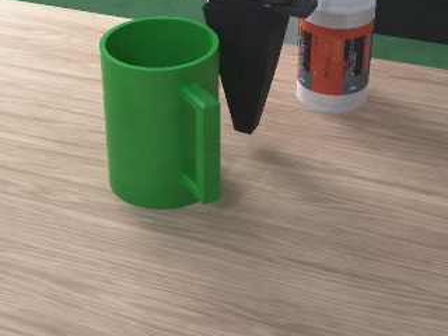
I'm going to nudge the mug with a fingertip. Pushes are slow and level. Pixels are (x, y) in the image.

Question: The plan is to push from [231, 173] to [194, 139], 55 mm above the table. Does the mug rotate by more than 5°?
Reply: No
